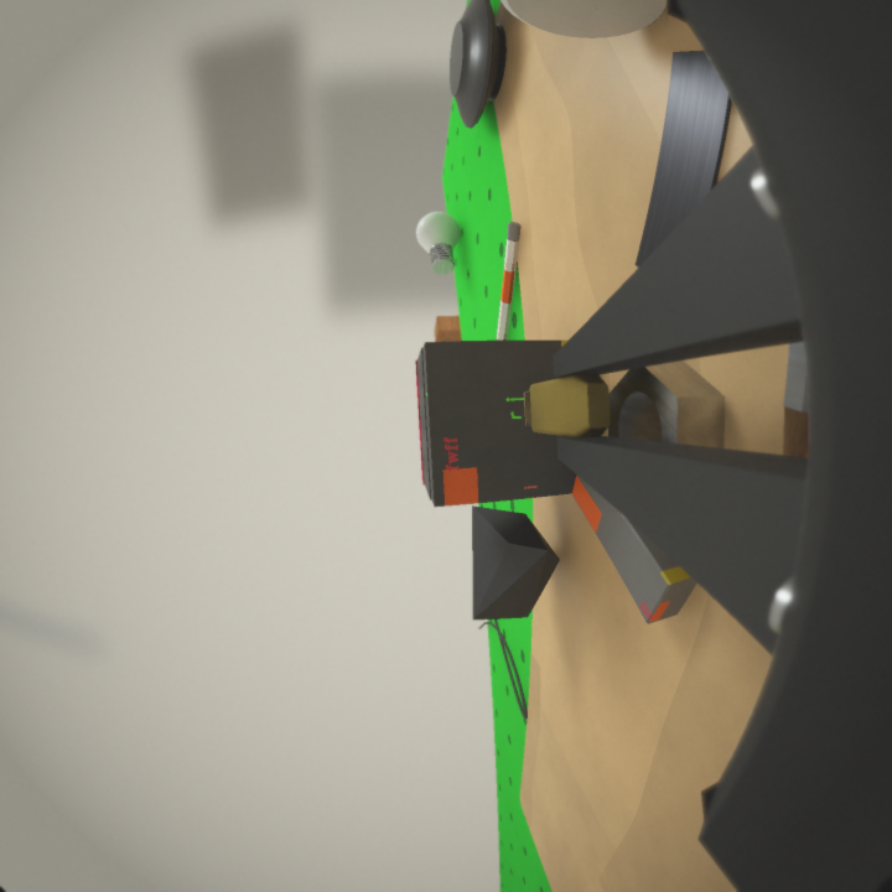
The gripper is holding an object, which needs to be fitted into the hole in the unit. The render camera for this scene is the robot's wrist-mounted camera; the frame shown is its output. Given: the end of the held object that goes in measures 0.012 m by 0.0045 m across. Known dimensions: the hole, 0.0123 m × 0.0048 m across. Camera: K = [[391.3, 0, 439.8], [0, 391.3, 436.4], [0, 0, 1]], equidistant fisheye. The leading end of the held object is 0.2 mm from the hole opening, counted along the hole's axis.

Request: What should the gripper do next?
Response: It's lined up and straight, so slide it straight in.
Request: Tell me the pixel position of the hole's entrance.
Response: (531, 408)
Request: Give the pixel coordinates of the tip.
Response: (531, 408)
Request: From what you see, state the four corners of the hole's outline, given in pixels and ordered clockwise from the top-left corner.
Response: (524, 392), (536, 392), (538, 424), (526, 425)
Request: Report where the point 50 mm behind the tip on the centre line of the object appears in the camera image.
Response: (594, 405)
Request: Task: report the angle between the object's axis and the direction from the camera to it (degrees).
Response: 19.3°
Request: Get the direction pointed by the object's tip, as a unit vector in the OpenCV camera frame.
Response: [-0.10, -0.06, 0.99]
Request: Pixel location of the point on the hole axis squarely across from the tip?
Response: (531, 408)
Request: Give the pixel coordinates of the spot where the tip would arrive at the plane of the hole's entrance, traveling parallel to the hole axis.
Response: (531, 408)
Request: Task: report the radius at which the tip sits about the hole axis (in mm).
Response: 0.1 mm
